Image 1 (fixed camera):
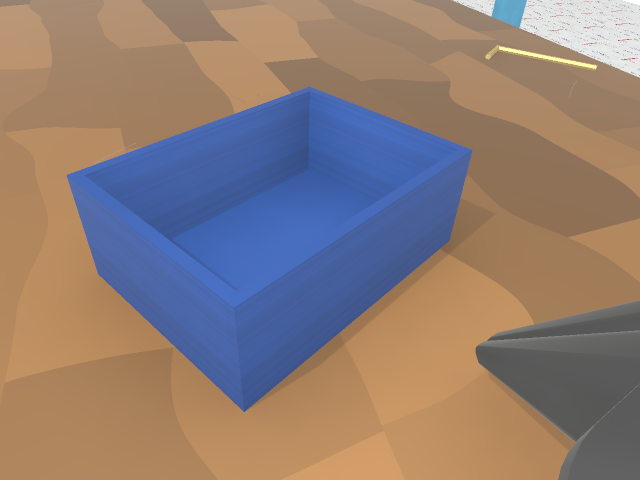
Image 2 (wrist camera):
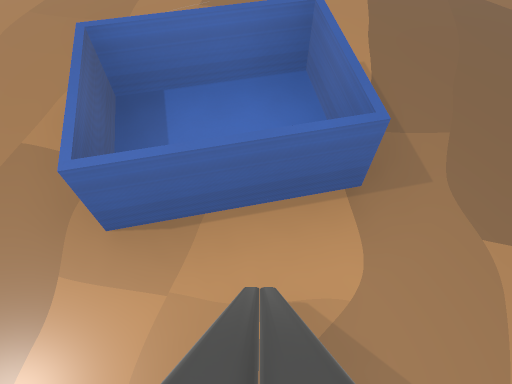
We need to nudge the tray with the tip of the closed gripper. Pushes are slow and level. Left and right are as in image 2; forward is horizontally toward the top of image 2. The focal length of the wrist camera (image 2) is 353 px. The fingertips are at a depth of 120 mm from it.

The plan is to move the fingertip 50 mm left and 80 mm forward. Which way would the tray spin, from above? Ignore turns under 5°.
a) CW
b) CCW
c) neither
a
